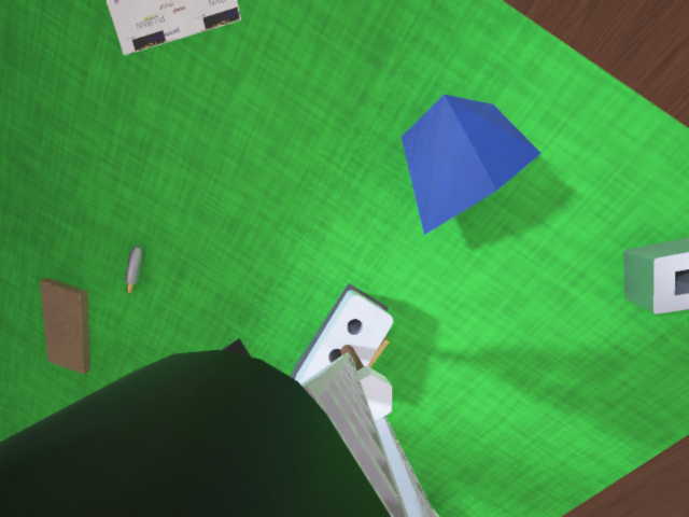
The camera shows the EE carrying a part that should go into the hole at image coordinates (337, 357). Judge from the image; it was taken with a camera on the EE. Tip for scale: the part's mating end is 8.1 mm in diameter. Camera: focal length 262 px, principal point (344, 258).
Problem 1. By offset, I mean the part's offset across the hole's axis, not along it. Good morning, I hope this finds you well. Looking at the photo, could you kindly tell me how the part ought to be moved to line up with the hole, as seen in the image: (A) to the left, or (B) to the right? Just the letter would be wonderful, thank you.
A
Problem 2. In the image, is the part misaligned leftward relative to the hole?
No
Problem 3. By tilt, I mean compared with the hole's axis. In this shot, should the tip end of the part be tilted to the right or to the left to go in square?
It should be tilted to the right.
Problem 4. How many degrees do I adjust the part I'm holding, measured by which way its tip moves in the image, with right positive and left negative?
5°
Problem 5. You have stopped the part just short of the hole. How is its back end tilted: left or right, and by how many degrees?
Right, 5°
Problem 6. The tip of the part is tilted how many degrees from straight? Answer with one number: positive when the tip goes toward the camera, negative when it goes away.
-2°
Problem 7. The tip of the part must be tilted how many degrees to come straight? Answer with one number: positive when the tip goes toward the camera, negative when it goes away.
+2°
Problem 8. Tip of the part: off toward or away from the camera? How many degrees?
Away, 2°
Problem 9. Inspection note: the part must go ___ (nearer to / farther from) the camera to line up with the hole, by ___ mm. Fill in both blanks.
Farther from, 3.2 mm
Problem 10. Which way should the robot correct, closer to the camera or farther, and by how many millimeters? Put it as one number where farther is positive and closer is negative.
+3.2 mm
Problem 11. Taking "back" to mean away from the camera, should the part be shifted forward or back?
back
